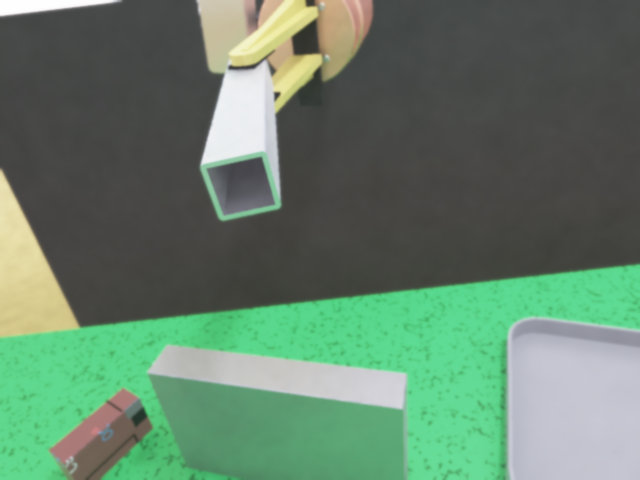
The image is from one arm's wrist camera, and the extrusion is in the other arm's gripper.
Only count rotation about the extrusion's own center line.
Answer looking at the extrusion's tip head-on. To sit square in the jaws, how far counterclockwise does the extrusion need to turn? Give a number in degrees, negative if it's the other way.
-5

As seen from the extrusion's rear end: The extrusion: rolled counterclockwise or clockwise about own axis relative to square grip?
clockwise

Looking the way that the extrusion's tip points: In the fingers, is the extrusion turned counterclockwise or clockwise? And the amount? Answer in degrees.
5° clockwise
